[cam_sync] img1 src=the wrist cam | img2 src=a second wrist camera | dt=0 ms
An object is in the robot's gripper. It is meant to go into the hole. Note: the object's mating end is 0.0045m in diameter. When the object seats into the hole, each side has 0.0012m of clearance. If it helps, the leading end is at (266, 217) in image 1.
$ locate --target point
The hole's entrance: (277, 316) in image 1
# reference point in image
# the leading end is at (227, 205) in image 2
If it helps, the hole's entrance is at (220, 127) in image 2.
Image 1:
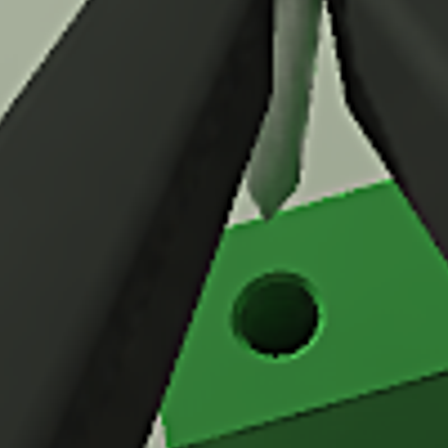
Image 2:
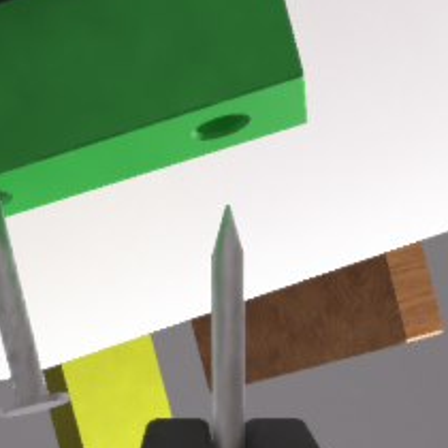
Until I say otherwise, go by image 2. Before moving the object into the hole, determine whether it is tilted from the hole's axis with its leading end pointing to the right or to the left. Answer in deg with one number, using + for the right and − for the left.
14.0
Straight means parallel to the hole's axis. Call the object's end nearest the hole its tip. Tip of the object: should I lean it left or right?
Left.
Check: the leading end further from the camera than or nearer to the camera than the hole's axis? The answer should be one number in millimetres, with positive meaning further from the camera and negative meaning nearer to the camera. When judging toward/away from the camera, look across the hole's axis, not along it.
4.4
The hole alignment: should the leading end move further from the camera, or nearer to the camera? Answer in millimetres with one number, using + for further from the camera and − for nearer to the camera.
-4.4
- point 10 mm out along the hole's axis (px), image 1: (254, 265)
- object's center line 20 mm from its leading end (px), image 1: (281, 90)
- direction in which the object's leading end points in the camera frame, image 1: [0.00, 0.59, 0.81]
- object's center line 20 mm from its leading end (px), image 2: (228, 350)
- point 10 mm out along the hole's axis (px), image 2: (239, 199)
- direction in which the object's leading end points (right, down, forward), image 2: [0.00, -1.00, 0.02]
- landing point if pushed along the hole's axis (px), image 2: (211, 141)
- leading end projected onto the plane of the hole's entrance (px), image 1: (287, 265)
